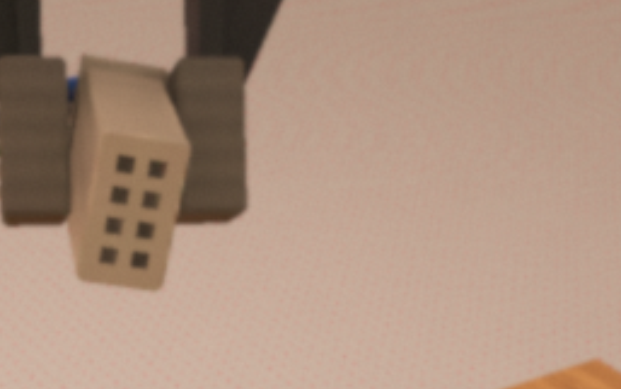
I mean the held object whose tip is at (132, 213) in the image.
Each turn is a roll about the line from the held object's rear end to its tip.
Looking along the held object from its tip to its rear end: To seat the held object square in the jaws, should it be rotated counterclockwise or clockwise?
Counterclockwise
